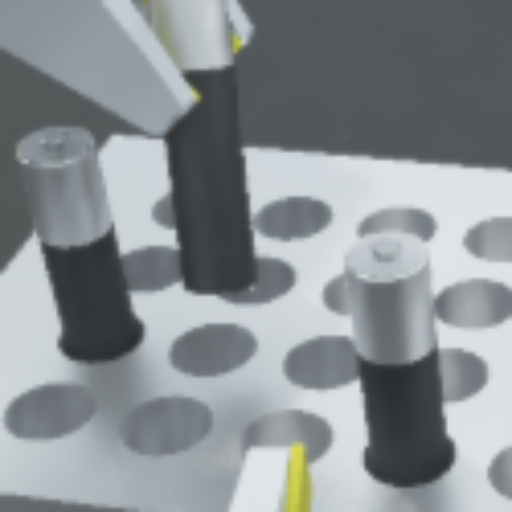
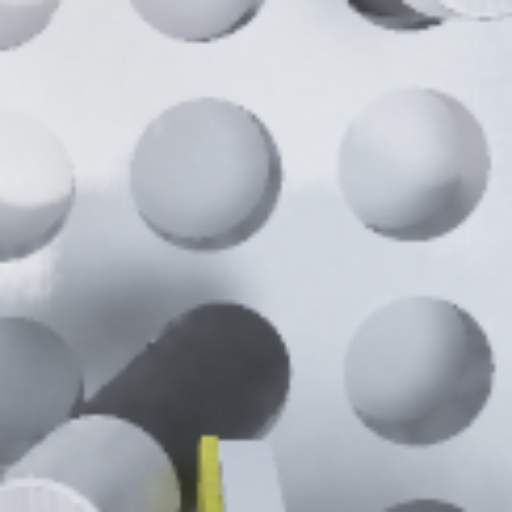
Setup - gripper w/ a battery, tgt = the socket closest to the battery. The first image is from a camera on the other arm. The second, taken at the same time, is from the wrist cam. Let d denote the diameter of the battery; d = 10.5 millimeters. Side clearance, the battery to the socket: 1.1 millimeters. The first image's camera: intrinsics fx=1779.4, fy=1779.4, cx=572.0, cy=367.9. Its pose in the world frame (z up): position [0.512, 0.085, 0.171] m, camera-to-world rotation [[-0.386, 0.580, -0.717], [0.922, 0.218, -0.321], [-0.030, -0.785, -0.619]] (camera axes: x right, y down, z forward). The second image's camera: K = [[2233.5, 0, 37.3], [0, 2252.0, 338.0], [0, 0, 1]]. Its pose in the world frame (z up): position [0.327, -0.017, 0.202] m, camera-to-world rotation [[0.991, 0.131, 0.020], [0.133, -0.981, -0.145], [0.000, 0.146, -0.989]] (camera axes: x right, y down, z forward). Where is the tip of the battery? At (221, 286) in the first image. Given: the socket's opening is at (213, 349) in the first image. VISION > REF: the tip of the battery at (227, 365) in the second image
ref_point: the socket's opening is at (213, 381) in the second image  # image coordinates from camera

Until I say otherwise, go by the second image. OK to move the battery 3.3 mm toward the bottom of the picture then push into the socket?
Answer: No. Swing the battery's back end 20° to the right and 7° toward the top of the picture, pivoting on its tip. Then make that move, and slide it straight in.
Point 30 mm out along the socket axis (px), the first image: (178, 171)
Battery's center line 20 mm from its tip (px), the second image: (152, 442)
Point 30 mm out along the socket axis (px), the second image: (246, 451)
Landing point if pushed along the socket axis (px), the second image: (215, 343)
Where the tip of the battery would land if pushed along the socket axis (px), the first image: (233, 352)
